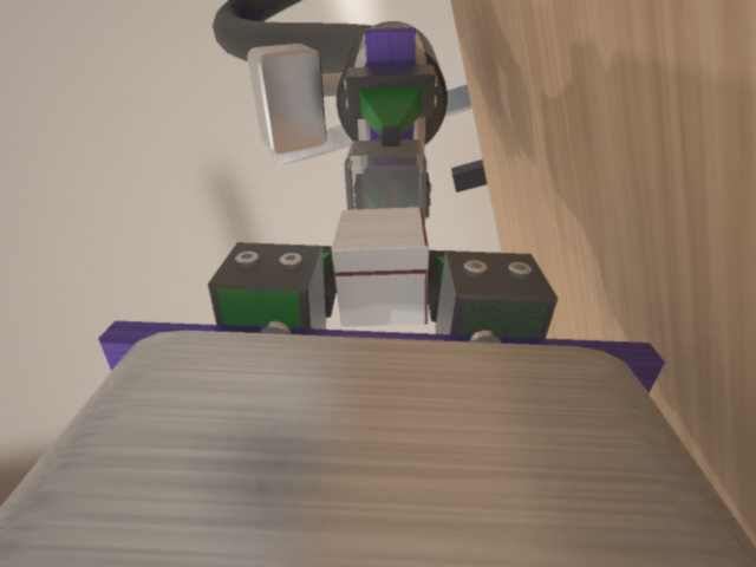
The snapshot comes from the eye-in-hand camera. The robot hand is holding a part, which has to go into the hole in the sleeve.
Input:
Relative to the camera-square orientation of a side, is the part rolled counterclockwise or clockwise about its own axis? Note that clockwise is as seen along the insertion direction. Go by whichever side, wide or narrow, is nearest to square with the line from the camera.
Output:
Counterclockwise
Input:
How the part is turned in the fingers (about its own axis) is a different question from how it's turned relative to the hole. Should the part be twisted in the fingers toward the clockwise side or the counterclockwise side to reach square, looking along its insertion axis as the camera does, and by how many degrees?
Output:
the clockwise side, 5 degrees
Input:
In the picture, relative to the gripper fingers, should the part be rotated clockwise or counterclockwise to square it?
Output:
It should be rotated clockwise.
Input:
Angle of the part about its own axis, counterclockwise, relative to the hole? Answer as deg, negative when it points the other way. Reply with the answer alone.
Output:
1
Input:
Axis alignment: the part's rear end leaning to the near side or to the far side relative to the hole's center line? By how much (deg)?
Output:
0°
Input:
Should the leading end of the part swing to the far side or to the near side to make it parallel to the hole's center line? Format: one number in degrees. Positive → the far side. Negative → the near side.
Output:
0
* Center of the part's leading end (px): (383, 244)
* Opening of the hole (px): (385, 203)
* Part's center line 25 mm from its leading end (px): (382, 288)
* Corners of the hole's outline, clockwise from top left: (349, 170), (420, 168), (419, 233), (354, 235)
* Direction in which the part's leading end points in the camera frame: [0.03, -0.52, 0.85]
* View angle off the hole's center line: 21°
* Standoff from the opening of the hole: 28 mm
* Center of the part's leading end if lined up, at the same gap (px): (384, 237)
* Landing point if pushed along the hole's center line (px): (385, 209)
